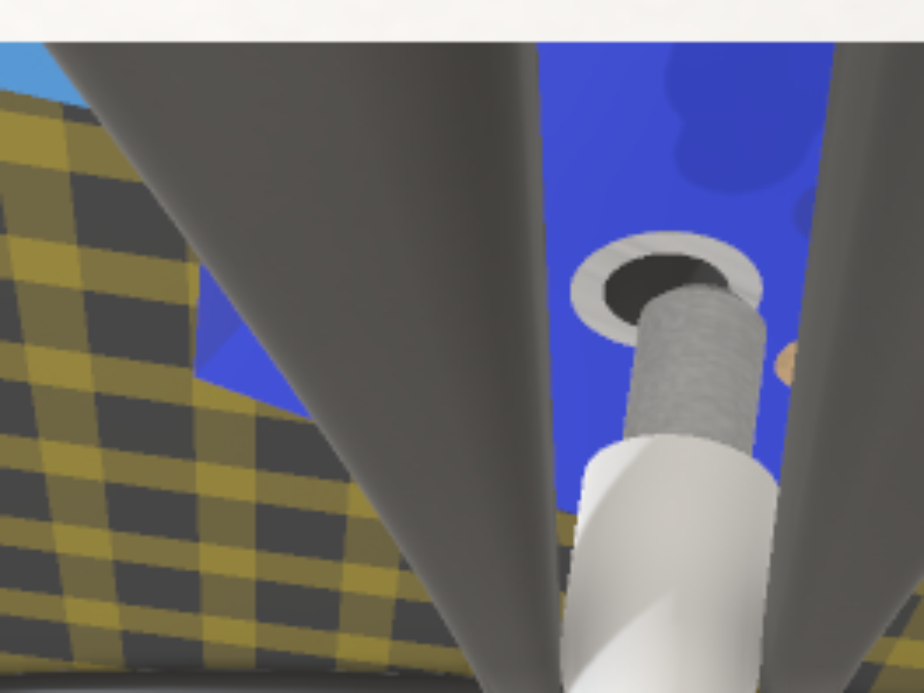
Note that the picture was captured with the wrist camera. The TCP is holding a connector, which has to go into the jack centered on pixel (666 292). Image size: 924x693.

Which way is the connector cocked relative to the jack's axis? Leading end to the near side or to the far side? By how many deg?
0°
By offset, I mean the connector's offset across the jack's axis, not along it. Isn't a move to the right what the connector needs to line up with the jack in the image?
No
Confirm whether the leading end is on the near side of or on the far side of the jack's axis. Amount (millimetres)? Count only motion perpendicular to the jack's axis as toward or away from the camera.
10 mm to the near side
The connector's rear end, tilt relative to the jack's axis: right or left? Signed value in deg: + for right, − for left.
-7
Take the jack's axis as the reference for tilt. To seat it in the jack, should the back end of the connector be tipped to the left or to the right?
right
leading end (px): (705, 311)
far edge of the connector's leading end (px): (705, 338)
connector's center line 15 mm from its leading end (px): (679, 503)
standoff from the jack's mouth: 9 mm
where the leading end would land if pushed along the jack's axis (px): (703, 205)
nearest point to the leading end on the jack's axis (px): (667, 393)
